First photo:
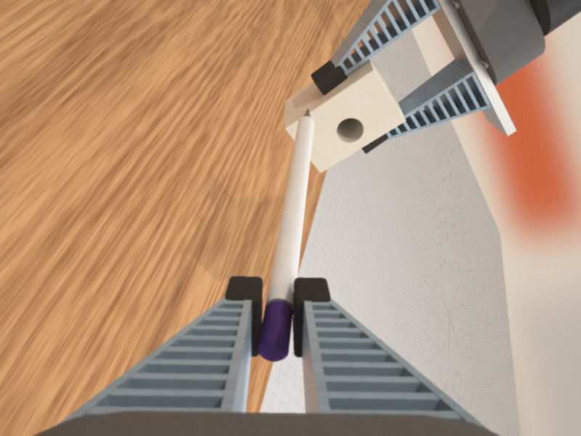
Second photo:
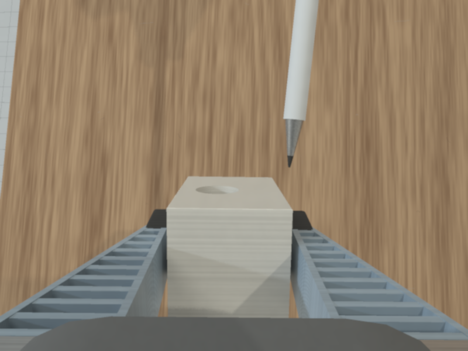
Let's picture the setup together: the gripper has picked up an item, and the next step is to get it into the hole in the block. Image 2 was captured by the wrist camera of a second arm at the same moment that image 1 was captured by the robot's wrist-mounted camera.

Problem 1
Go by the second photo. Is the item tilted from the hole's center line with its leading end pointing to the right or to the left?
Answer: left
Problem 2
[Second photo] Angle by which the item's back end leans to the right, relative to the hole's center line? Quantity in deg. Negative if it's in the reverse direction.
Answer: 4
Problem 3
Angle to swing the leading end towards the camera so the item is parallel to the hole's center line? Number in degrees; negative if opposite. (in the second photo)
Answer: -3
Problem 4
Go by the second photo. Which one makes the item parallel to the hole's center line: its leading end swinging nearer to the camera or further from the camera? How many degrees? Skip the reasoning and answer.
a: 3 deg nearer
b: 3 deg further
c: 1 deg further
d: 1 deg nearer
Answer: b
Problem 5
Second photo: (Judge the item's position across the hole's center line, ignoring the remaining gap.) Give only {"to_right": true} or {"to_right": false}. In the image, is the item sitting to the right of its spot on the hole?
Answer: {"to_right": true}
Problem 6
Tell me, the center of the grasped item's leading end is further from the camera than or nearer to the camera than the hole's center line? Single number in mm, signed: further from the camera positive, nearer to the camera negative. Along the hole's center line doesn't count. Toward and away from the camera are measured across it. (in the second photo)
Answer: 11
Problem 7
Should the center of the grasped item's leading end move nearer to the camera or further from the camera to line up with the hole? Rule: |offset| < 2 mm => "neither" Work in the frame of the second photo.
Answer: nearer
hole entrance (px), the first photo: (350, 130)
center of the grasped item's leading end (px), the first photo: (308, 110)
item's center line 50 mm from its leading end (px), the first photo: (301, 158)
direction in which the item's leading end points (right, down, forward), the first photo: [0.08, -0.56, 0.82]
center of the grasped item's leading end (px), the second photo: (289, 167)
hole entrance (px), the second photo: (217, 189)
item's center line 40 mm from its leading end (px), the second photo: (302, 47)
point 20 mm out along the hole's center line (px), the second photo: (217, 126)
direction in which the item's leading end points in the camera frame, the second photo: [-0.09, 0.99, 0.10]
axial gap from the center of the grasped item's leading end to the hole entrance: 6 mm
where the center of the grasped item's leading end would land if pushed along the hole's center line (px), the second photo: (288, 185)
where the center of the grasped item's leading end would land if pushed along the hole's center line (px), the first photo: (307, 104)
